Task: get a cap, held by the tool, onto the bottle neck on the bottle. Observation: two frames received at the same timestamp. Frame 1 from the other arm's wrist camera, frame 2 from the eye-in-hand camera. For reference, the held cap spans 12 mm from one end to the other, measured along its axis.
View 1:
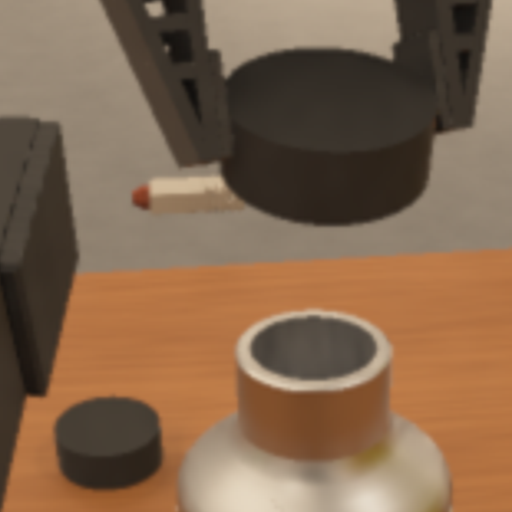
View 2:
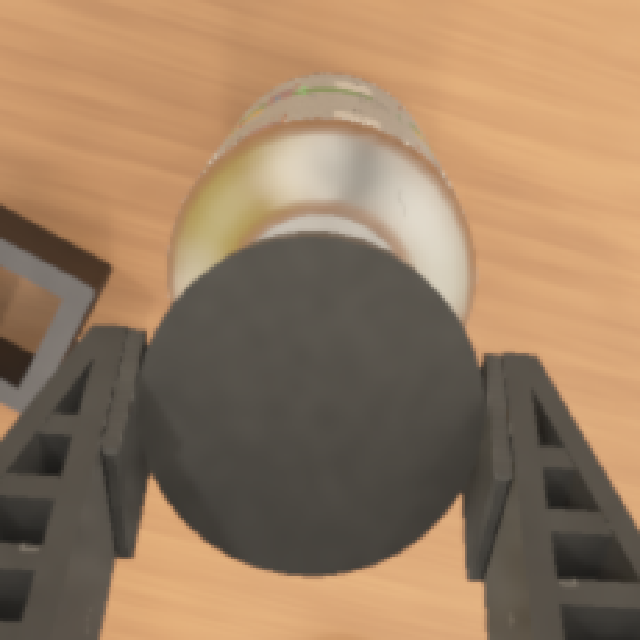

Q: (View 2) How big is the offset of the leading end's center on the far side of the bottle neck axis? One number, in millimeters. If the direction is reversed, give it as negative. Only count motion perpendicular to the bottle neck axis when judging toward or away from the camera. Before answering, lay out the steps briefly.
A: View 2: leading end at [313, 387], bottle neck at [318, 333]
View 1: leading end at [324, 168], bottle neck at [313, 346]
Let g be the gap along the axis, d the offset away from view 2's camera, and s the offset to the right in view 2
s ≈ -0.2 mm
In view 2 it looks 5.2 mm out along the axis: 0.3 g + 0.96 d = 5.2
In view 1 it looks 25.3 mm out along the axis: 0.86 g + 0.48 d - 0.16 s = 25.3
Solving: g = 31.9 mm, d = -4.6 mm
=> -4.6
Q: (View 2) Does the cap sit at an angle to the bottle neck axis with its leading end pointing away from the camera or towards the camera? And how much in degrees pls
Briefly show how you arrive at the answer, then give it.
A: If it were straight, the cap would be seen about 20° from end-on
It's seen about 11° from end-on
Its rear end leans 20 - 11 = 9° towards the camera, so its leading end points away from the camera
=> Away, 9°
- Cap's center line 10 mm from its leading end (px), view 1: [328, 107]
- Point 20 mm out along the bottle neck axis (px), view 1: [313, 231]
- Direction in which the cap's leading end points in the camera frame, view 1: [-0.08, 0.81, 0.58]
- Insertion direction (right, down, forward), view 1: [-0.02, 0.89, 0.45]
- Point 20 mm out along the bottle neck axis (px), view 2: [314, 388]
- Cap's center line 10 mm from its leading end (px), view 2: [311, 408]
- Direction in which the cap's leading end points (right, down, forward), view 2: [-0.01, -0.22, 0.97]
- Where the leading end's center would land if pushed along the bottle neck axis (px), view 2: [319, 299]
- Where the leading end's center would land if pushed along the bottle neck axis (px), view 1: [323, 360]
